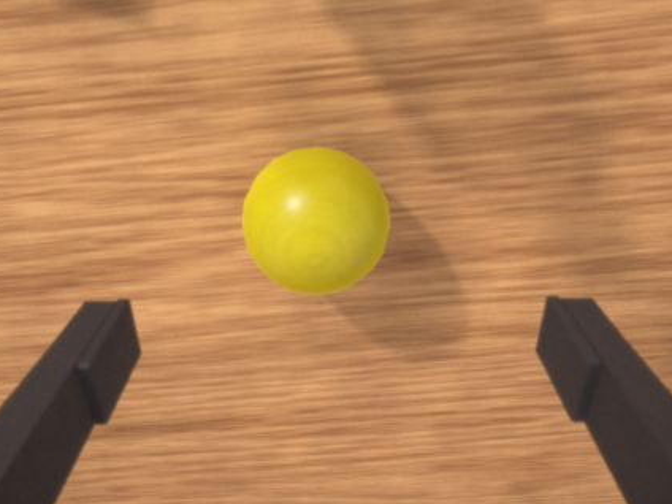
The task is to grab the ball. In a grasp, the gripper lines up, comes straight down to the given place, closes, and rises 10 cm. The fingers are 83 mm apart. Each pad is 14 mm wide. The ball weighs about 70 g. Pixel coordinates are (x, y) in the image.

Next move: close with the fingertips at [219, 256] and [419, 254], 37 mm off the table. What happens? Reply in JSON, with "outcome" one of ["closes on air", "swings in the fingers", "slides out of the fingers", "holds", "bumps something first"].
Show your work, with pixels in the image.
Way in: clear.
The fingers overlap it by 23 mm from their tips.
Width at the pads: 56 mm
Once gripped, the pads press on it about 15° from head-on.
Weight: about 70 g
Center of mass: [316, 221], 13 mm horizontally from the middle of where it's gripped
The pads can hold that.
Answer: {"outcome": "holds"}
